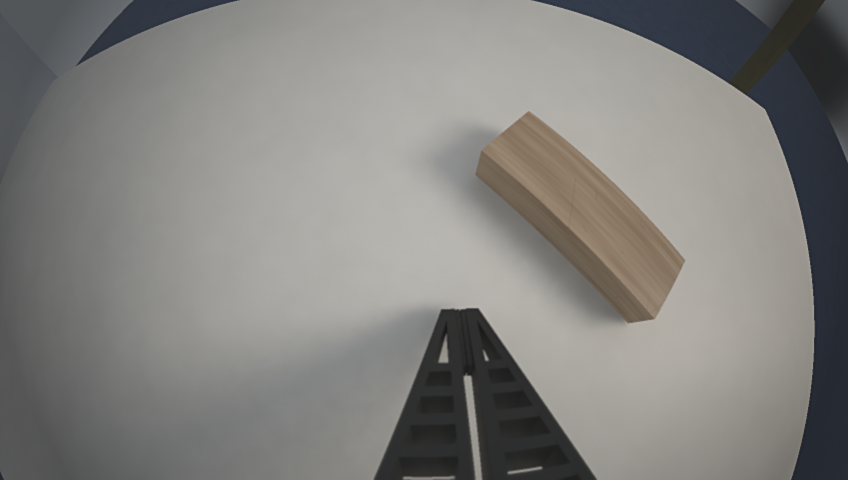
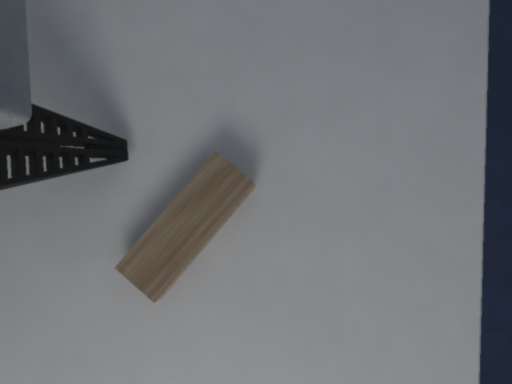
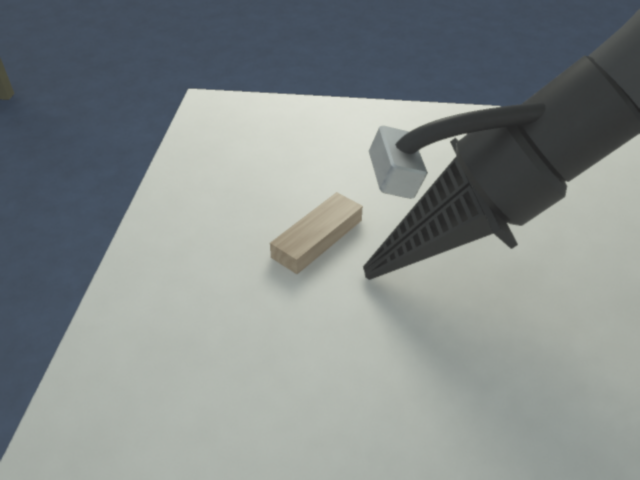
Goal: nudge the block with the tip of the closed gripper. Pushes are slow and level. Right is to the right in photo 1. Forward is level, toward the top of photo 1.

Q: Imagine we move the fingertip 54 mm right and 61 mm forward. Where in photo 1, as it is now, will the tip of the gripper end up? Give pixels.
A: (577, 163)

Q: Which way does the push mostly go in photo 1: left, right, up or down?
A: up

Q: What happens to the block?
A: It slides, and turns clockwise by about 35° (seen from above).

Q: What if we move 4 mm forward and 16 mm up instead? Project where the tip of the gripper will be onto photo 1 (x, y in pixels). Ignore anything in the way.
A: (464, 297)
